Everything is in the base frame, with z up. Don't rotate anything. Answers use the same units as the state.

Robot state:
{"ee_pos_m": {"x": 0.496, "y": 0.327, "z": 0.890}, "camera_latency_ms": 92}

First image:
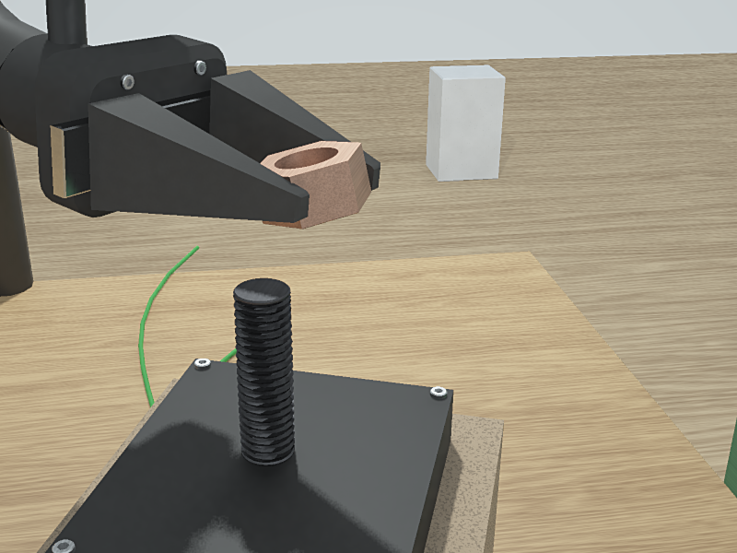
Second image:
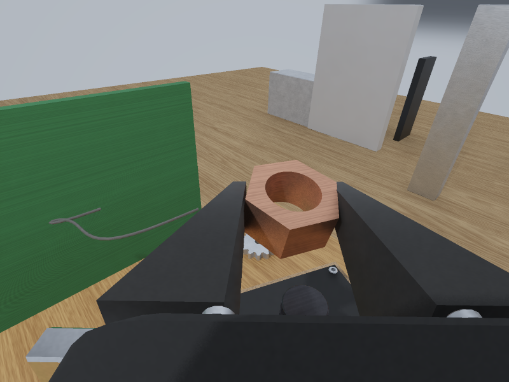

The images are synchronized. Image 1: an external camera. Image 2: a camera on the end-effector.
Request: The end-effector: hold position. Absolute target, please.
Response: {"x": 0.496, "y": 0.327, "z": 0.890}

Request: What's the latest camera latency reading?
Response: 92 ms
